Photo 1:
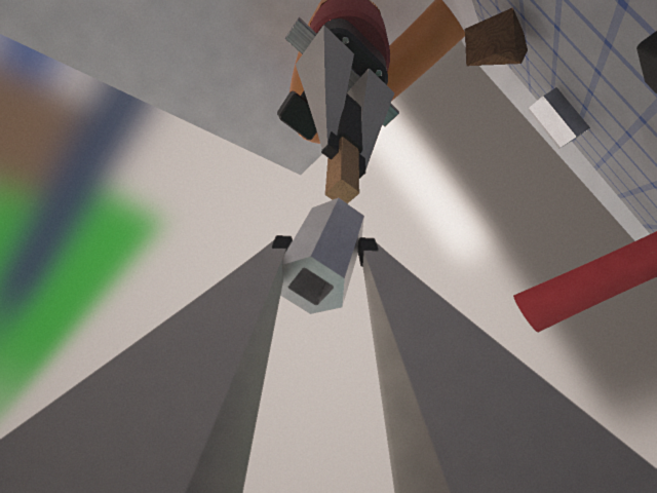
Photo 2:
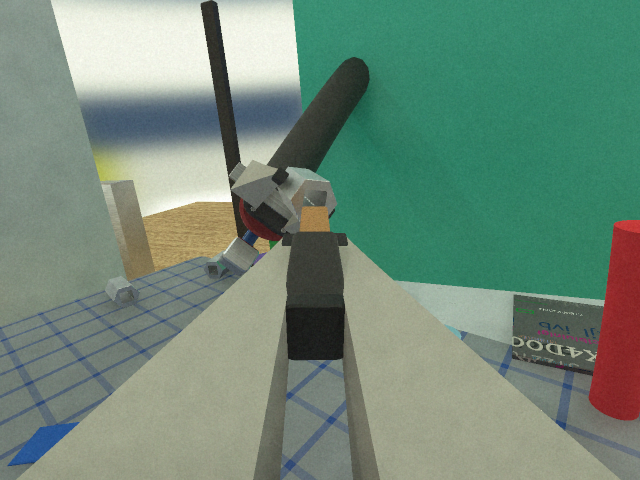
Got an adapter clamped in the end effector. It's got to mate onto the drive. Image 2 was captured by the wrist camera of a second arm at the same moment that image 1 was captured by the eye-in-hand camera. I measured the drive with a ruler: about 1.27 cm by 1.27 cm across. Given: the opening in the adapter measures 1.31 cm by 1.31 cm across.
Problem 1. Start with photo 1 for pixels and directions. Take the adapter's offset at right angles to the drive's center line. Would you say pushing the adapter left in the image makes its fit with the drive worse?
Yes
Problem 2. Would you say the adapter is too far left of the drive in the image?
Yes
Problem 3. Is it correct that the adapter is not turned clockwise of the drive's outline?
Yes
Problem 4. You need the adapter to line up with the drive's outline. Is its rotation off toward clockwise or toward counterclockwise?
It's off toward counterclockwise.
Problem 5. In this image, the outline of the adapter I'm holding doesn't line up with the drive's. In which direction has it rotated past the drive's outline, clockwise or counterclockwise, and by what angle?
Counterclockwise, 10°.
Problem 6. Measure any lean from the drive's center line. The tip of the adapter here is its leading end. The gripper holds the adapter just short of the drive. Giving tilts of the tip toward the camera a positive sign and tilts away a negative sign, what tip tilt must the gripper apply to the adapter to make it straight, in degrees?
+12°
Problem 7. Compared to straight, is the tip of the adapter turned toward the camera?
No
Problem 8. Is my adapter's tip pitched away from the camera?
Yes.
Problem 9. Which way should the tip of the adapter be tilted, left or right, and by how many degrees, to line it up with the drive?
Left, 11 degrees
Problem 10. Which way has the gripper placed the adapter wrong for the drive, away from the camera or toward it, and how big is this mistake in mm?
Away from the camera, 2 mm.
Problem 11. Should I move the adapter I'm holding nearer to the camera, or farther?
I should move it nearer.
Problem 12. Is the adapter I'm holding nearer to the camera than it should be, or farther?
It's farther than it should be.
